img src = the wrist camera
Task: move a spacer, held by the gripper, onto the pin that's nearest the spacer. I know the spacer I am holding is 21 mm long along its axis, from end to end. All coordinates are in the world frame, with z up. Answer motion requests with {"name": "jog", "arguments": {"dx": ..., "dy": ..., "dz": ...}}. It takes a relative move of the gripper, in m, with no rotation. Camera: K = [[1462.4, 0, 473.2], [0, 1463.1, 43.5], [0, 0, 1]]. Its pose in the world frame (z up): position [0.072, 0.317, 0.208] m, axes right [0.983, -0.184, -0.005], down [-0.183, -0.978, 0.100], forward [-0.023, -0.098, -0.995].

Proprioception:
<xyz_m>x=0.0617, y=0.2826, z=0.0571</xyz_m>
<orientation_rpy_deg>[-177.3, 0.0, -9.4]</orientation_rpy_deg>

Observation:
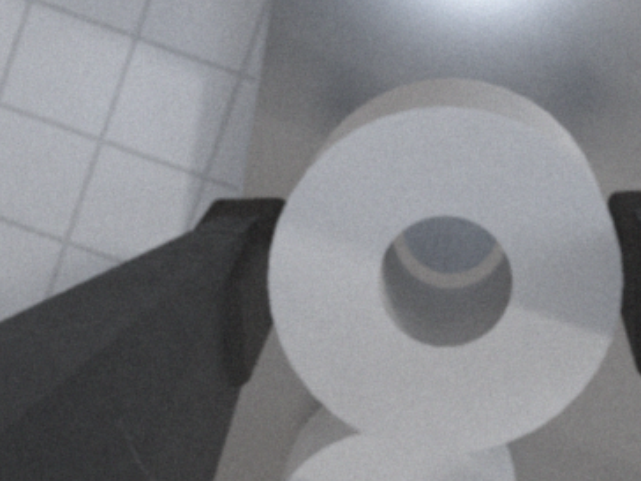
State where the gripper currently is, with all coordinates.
x=0.0617, y=0.2826, z=0.0571
